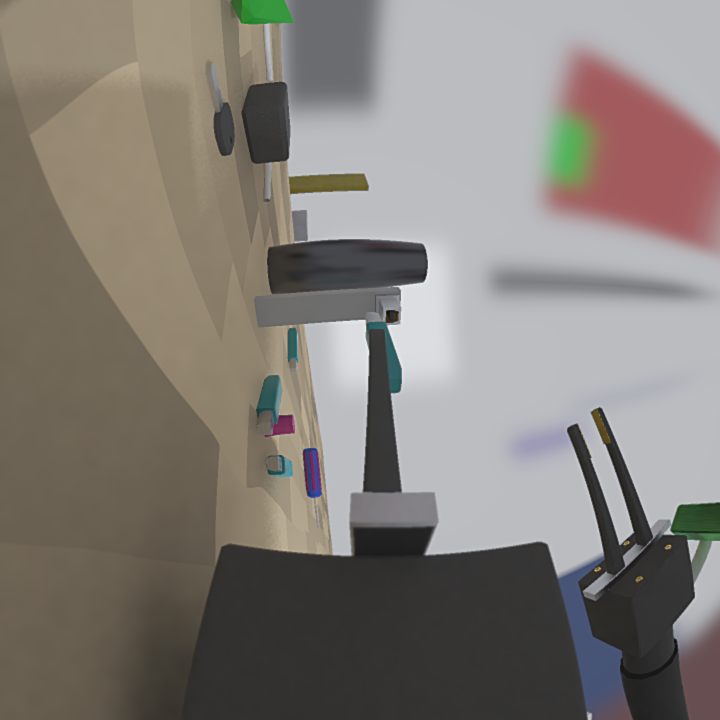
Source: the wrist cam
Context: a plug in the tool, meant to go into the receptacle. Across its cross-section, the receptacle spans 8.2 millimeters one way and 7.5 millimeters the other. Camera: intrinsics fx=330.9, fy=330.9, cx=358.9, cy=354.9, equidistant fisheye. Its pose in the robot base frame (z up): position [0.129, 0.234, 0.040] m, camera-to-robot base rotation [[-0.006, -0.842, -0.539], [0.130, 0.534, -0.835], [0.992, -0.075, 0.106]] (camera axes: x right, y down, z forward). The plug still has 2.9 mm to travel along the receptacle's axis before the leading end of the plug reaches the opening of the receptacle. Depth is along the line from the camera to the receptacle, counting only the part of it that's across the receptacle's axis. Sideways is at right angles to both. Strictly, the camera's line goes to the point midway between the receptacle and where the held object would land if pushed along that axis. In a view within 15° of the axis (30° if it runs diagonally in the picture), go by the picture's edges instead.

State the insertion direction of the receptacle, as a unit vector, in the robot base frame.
[0.00, -1.00, 0.00]
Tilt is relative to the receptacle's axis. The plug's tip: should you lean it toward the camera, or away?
away
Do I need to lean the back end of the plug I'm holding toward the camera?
Yes.
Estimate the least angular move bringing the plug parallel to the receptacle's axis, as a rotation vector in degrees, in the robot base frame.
[0, 0, -8]
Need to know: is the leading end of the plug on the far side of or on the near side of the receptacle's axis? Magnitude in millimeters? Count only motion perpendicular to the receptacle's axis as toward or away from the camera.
5.9 mm to the near side
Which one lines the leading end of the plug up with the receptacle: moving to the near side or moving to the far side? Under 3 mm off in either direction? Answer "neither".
far side
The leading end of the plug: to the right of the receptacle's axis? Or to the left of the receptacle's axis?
left
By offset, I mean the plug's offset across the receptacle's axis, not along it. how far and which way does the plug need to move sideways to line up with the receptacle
10.7 mm right
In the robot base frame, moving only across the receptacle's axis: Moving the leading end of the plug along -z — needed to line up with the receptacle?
no
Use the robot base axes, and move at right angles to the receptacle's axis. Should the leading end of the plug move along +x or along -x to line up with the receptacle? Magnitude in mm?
1.4 mm -x
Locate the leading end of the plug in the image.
(372, 317)
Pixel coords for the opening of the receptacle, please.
(392, 316)
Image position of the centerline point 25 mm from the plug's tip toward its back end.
(380, 345)
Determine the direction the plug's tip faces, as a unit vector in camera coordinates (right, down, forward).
[-0.13, -0.64, 0.76]
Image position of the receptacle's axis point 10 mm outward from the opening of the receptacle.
(396, 324)
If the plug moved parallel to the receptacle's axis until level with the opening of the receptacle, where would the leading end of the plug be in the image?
(371, 315)
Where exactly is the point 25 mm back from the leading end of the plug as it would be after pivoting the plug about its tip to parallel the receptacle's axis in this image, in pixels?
(380, 339)
